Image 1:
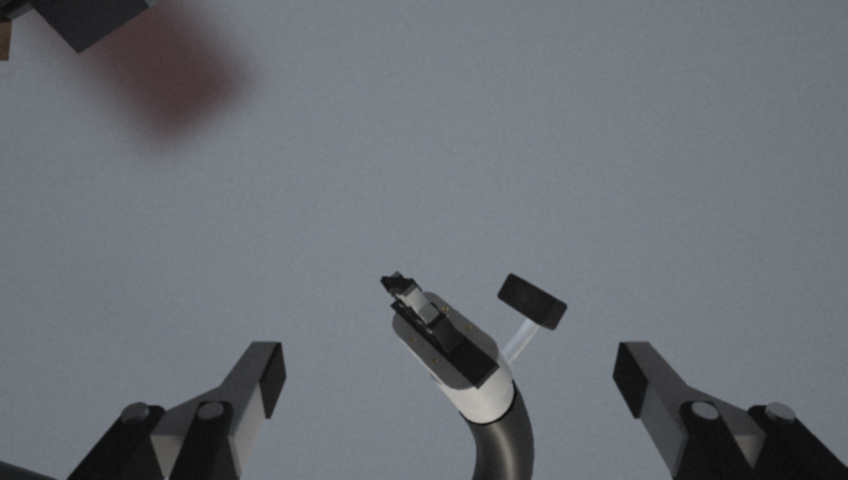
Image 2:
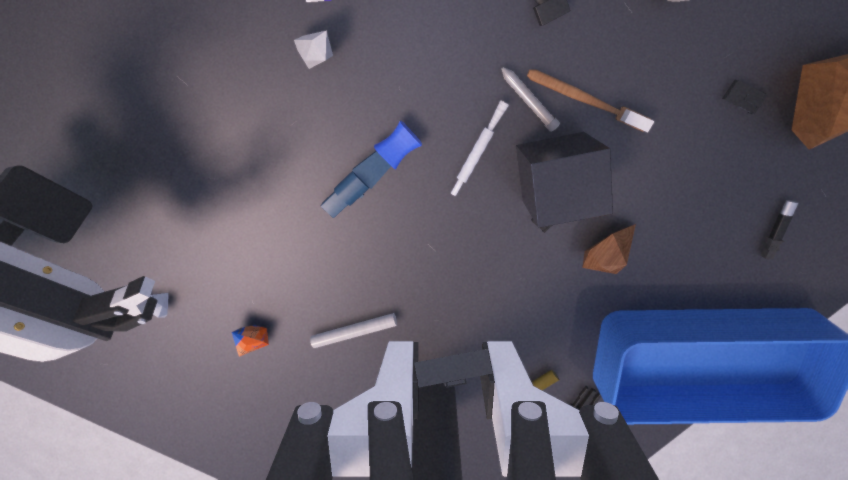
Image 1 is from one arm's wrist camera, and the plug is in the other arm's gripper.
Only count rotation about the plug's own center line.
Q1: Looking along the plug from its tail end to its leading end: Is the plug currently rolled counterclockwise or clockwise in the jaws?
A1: counterclockwise
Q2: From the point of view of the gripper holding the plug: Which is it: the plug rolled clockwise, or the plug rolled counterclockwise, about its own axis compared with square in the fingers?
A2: counterclockwise
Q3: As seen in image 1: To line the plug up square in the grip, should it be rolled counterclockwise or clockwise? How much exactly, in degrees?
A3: counterclockwise, 10 degrees
